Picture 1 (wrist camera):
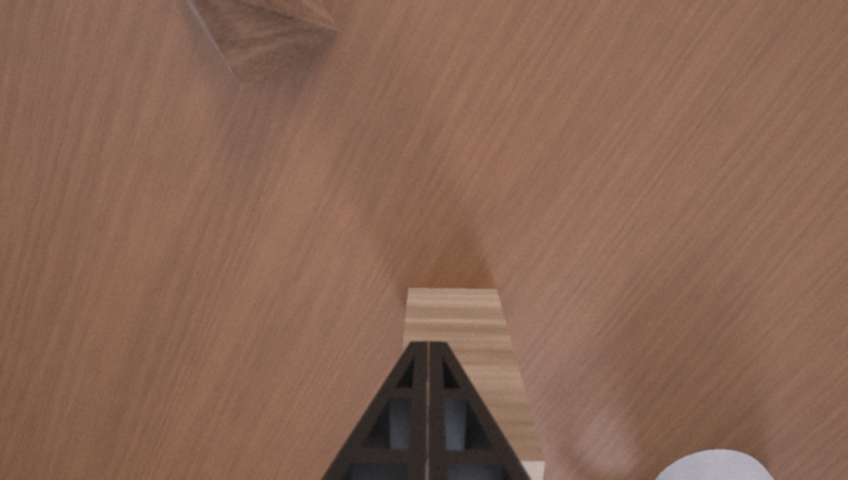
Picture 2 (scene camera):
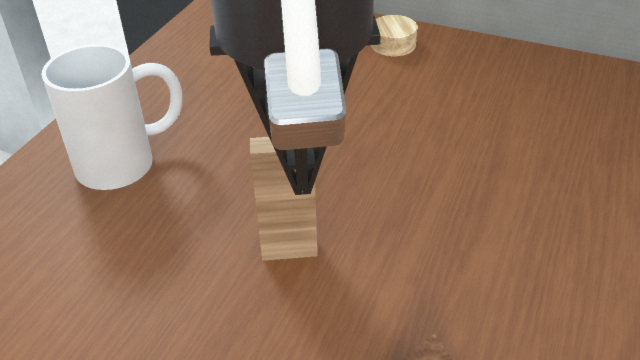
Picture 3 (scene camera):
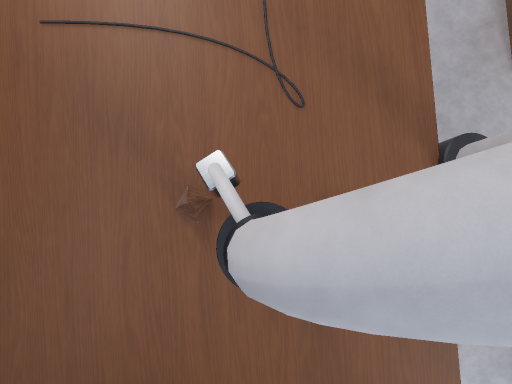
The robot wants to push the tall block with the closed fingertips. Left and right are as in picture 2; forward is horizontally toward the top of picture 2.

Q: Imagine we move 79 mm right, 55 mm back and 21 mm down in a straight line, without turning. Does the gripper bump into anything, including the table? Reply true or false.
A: false
